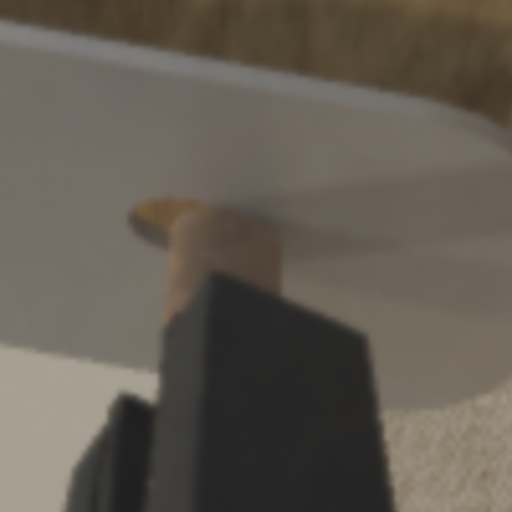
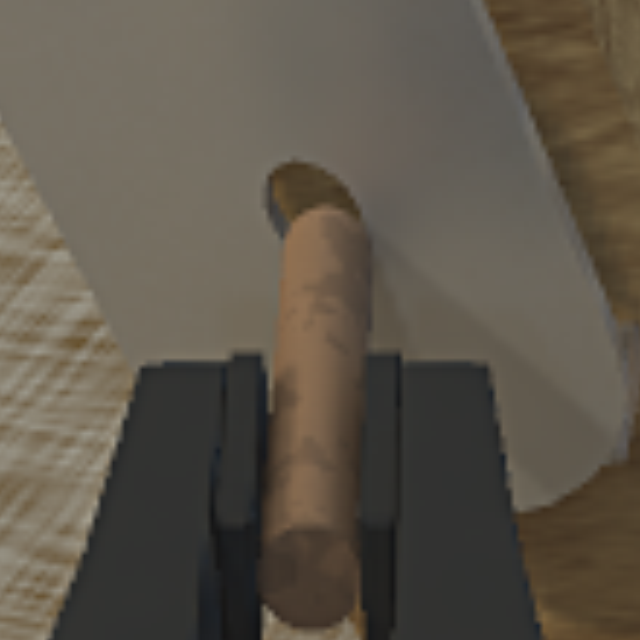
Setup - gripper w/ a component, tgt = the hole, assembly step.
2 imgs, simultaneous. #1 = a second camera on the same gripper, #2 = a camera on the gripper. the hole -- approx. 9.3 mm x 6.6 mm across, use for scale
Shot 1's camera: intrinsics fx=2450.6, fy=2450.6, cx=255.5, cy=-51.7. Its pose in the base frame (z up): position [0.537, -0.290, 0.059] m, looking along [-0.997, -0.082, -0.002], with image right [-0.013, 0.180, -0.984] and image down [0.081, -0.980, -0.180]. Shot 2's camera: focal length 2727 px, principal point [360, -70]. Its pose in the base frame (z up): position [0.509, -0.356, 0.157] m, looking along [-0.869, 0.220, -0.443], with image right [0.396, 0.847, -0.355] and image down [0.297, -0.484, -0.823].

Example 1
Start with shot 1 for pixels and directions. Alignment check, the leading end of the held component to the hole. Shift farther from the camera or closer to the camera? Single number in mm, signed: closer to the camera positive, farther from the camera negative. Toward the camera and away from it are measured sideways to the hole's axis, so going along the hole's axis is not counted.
0

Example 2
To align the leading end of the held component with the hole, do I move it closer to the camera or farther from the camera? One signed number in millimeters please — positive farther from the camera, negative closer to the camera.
0
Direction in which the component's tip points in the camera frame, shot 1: [0.03, -0.55, 0.84]
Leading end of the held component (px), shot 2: [328, 258]
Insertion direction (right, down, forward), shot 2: [0.23, -0.54, 0.81]
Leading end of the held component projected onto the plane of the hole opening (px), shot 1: [228, 235]
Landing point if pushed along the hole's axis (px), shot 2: [331, 250]
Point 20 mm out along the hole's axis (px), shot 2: [235, 417]
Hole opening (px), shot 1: [188, 227]
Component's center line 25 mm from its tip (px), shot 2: [312, 526]
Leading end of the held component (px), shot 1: [227, 243]
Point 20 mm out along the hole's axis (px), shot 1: [147, 447]

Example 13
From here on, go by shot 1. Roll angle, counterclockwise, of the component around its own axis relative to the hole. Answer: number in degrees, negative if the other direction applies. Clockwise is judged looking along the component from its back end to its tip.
-20

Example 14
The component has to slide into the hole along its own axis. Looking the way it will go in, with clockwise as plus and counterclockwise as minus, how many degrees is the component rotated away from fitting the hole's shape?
+20°

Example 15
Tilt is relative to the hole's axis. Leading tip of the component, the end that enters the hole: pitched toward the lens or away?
Away
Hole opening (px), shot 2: [314, 215]
